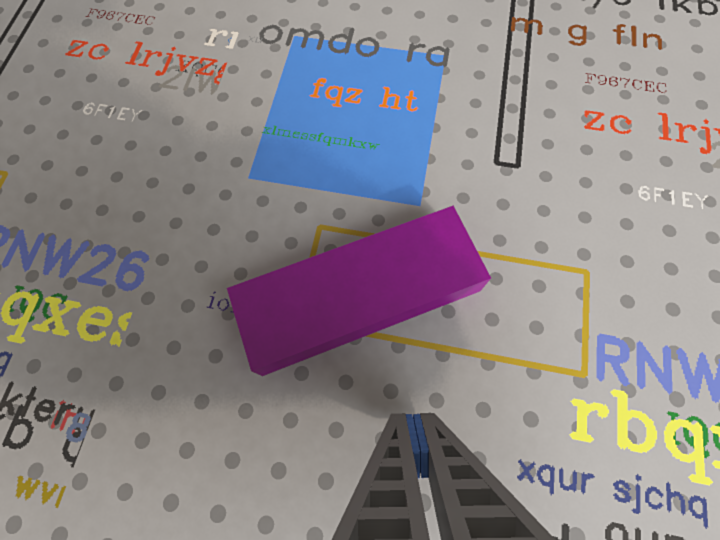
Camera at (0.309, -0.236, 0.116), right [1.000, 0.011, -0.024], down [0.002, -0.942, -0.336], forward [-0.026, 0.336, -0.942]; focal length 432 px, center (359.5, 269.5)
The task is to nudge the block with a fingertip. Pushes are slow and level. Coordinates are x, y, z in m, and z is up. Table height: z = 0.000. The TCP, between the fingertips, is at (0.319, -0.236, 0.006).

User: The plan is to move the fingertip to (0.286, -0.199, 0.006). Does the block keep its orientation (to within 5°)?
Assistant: No.

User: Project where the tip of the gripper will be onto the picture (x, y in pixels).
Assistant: (283, 277)
